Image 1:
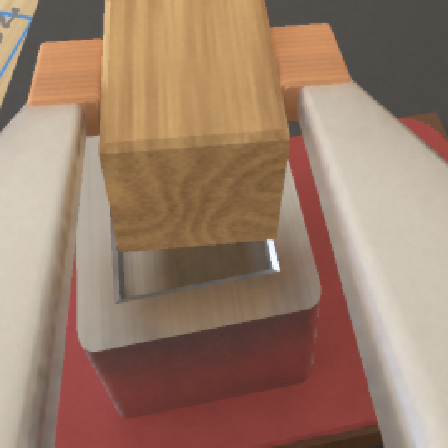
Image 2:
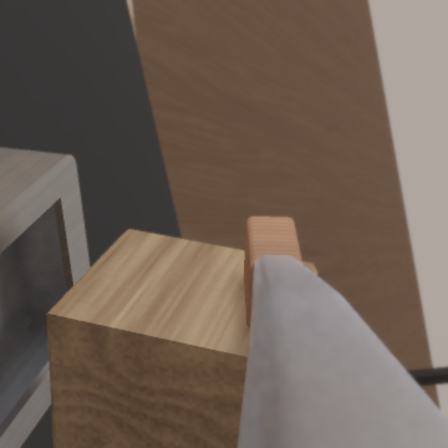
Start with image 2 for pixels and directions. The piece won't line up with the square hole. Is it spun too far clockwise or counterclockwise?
It's spun 4° too far clockwise.
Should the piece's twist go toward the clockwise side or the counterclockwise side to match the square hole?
counterclockwise
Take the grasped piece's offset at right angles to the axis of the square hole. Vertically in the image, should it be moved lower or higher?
Higher
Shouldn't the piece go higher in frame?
Yes
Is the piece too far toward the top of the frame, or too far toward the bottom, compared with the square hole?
Too far toward the bottom
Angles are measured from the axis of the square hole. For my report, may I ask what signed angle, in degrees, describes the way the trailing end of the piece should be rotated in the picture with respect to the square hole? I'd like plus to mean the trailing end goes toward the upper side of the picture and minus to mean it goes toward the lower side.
+2°
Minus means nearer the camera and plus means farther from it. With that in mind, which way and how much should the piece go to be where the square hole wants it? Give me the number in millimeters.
-2.1 mm
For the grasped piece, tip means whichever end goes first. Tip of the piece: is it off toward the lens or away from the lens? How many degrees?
Toward the lens, 2°
